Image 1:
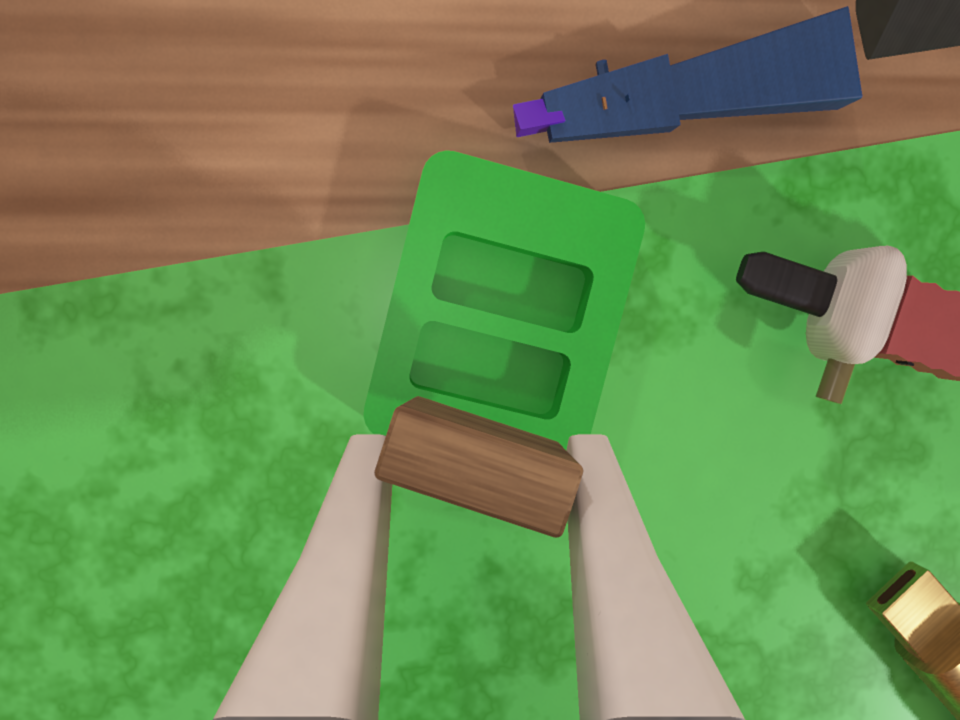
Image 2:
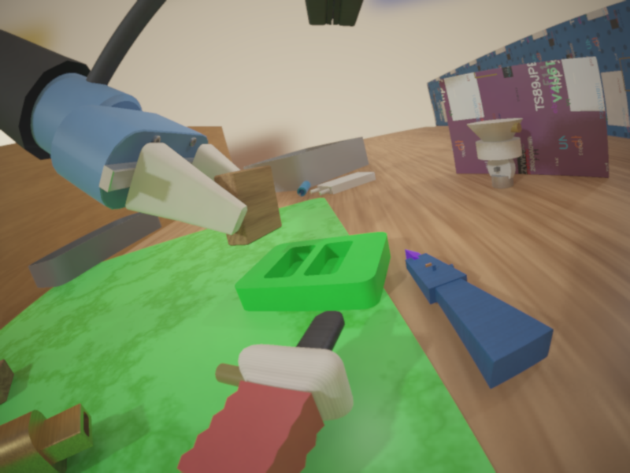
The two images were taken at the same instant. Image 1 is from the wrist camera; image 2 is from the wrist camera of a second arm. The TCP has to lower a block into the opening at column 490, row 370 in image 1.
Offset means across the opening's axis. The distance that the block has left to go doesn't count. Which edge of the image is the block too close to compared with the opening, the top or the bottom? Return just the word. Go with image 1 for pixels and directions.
bottom

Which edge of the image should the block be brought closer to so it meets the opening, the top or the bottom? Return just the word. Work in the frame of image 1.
top

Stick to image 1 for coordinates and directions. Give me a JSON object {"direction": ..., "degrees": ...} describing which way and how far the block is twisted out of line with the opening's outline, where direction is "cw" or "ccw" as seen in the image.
{"direction": "cw", "degrees": 4}

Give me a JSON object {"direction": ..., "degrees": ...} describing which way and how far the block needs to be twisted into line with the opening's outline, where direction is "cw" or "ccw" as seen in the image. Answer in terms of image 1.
{"direction": "ccw", "degrees": 4}

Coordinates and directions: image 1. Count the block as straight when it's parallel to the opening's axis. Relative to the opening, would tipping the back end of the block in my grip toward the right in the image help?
Yes

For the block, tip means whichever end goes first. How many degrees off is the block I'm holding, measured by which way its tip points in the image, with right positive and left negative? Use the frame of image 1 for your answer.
5°

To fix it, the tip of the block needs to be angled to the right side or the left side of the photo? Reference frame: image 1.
It needs to be angled to the left side.

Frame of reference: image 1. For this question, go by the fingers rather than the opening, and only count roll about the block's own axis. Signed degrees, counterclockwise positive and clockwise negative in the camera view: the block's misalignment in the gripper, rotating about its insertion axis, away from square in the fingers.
-18°

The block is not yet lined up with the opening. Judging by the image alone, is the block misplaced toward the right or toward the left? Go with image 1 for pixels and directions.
Toward the left

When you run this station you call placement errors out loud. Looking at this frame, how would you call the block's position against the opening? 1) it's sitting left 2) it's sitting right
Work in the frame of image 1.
1

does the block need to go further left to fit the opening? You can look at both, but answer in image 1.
no

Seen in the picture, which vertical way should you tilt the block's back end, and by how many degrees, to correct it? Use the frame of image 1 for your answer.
Down, 4°
